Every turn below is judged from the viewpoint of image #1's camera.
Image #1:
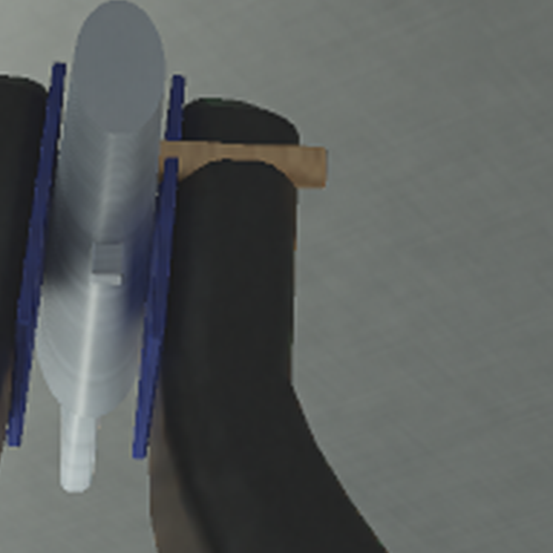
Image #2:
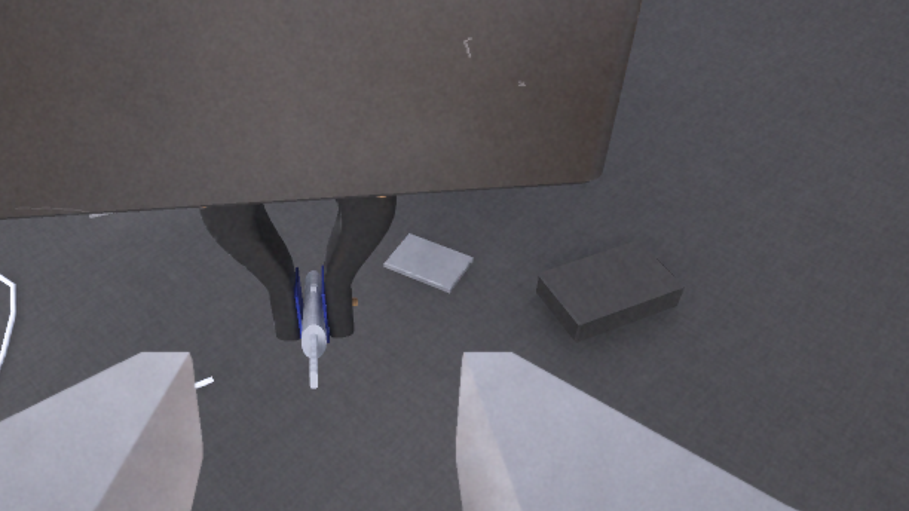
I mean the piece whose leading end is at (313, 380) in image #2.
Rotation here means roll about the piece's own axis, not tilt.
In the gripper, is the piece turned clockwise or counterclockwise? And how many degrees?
5° counterclockwise
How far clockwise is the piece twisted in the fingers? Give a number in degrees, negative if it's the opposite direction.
-5
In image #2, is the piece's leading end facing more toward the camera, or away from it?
Toward
